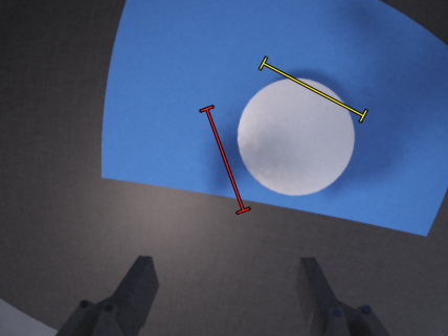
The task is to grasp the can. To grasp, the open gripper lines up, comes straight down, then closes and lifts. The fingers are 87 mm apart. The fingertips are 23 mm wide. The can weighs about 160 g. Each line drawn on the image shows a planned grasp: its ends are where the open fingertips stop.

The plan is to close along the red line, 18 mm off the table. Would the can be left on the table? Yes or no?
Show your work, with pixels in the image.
Open fingertips: (206, 108) and (243, 210)
Way in: clear.
Between the pads: nothing. They close 2 mm to the side of it.
Answer: Yes
